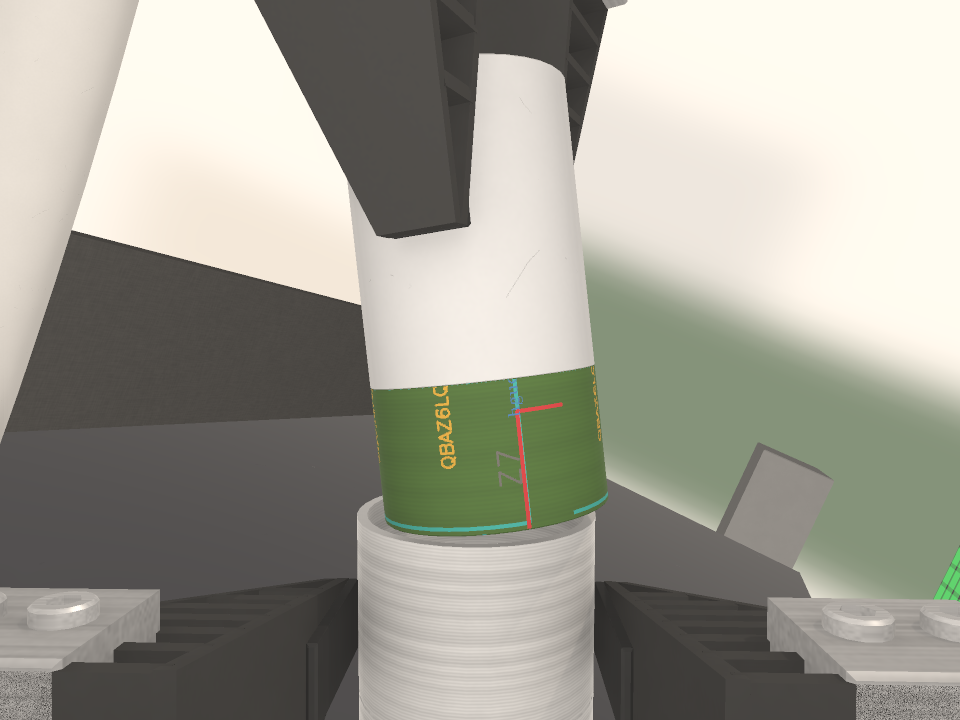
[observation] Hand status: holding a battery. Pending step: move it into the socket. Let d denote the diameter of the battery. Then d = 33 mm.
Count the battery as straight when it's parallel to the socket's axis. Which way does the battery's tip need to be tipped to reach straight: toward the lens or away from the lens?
Away from the lens, by 3°.
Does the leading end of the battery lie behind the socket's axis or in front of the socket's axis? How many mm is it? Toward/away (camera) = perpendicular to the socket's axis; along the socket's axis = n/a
In front, 5.3 mm
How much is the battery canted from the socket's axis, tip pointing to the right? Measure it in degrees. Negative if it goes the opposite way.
6
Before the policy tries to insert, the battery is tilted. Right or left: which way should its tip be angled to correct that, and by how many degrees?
Left, 6 degrees
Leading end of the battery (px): [496, 507]
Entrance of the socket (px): [476, 510]
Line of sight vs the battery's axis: 78°
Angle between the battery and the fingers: 0°
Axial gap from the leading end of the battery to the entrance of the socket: 1.9 mm
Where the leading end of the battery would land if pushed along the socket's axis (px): [496, 519]
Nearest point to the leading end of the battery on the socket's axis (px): [476, 498]
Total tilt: 7°
